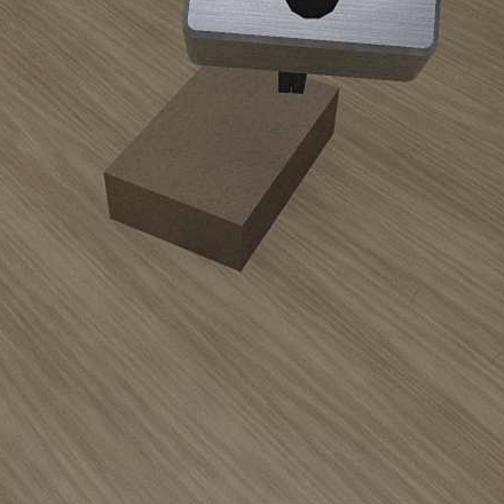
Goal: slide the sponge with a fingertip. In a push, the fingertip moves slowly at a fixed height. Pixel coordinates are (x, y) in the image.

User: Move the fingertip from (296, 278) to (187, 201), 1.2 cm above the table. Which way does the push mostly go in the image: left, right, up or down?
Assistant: left

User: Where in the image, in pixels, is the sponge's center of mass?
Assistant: (227, 151)

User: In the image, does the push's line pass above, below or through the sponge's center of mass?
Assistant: Below it

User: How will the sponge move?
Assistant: It slides, and turns clockwise by about 30° (seen from above).
